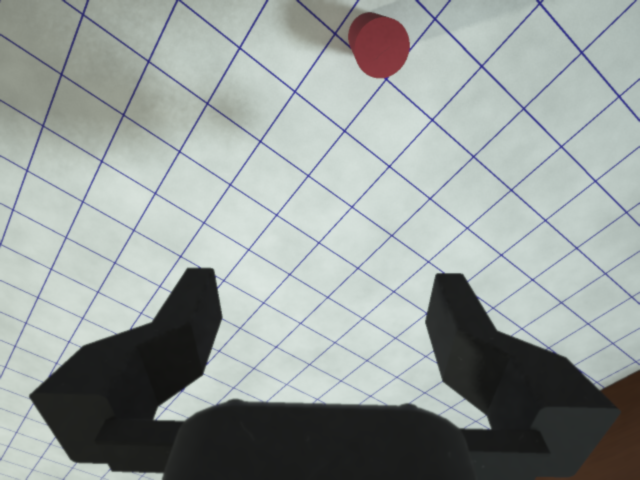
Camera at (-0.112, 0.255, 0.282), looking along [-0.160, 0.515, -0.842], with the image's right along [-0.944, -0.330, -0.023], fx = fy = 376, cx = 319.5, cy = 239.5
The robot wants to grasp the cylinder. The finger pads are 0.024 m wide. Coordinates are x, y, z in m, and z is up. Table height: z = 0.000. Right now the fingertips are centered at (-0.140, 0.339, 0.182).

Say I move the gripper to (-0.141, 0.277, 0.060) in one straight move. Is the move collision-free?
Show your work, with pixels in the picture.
Path of the gripper's tip: (323, 297) to (366, 65)
Height above the table: 0.182 m to 0.060 m
Nothing is in the way.
Answer: Yes.

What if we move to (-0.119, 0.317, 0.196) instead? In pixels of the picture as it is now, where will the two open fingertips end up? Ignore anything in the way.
(145, 252) and (409, 258)

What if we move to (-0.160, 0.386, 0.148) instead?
(256, 327) and (404, 331)
